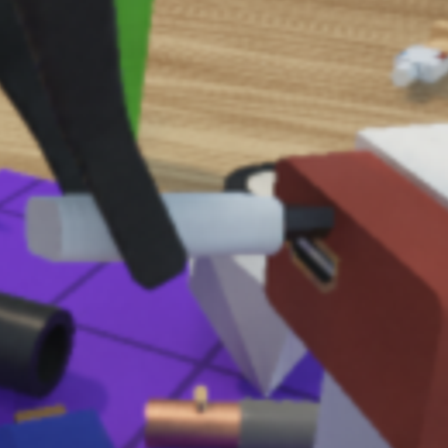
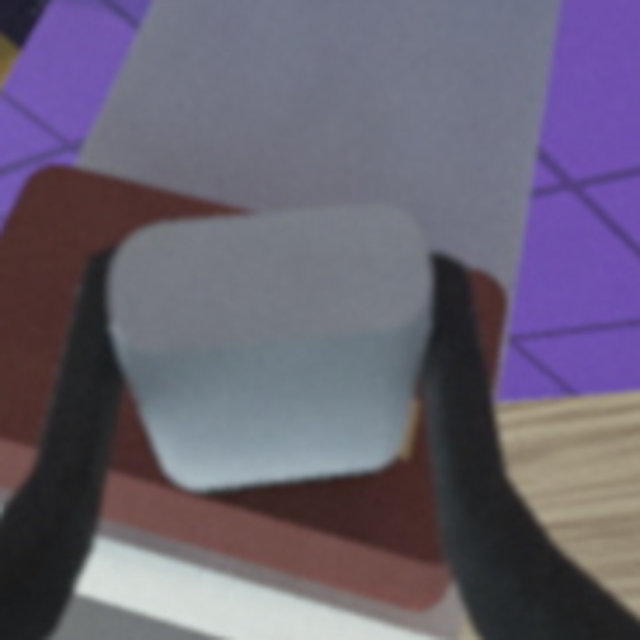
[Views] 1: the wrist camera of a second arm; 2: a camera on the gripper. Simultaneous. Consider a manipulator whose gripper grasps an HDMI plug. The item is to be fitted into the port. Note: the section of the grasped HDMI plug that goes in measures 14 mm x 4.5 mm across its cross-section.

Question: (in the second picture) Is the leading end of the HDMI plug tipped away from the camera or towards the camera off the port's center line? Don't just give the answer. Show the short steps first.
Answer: If it were straight, the HDMI plug would be seen about 18° from end-on
It's seen about 14° from end-on
Its rear end leans 18 - 14 = 4° towards the camera, so its leading end points away from the camera
Answer: Away
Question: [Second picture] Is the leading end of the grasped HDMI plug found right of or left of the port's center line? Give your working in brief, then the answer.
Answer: Leading end at (285, 456), port at (322, 390)
Gap along the axis ≈ 1.4 mm
Pushed straight in, it lands at (284, 462)
Its miss has a component of 34.1 px left
Scale that way ≈ 11.68 px/mm
Offset = 34.1 / 11.68 = 2.9 mm
Answer: Left
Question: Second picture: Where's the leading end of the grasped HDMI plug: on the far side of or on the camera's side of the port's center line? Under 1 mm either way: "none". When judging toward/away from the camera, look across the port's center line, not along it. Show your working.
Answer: The second picture: leading end at (285, 456), port at (322, 390)
The first picture: leading end at (311, 220), port at (310, 255)
Let g be the gap along the axis, d the offset away from the second picture's camera, and s the offset to the right in the second picture
s ≈ -2.9 mm
In the second picture it looks -5.3 mm out along the axis: 0.36 g + 0.93 d + 0.04 s = -5.3
In the first picture it looks -0.8 mm out along the axis: 0.9 g + 0.13 d + 0.42 s = -0.8
Solving: g = 1.3 mm, d = -6.1 mm
Answer: Camera's side
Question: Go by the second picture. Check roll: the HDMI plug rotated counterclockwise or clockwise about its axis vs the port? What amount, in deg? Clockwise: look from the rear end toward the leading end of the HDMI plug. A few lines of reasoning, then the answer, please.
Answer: Across its leading end, its midline runs from (200, 466) to (368, 447)
Matched to the port, that would run from (204, 433) to (367, 480)
So it's rolled about 21° counterclockwise
Answer: Counterclockwise, 21°
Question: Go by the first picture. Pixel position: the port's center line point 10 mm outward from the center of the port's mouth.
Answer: (249, 263)
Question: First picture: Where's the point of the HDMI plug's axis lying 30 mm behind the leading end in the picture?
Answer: (111, 226)
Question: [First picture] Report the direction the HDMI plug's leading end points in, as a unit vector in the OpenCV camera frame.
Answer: [0.89, -0.03, 0.45]
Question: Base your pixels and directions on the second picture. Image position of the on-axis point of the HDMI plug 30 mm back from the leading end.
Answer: (275, 331)
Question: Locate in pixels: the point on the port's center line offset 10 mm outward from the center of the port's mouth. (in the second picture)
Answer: (326, 343)
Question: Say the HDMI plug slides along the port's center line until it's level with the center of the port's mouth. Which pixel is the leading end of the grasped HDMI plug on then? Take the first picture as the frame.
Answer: (319, 219)
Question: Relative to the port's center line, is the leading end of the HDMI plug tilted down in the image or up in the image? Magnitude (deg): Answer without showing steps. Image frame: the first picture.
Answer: Down, 4°
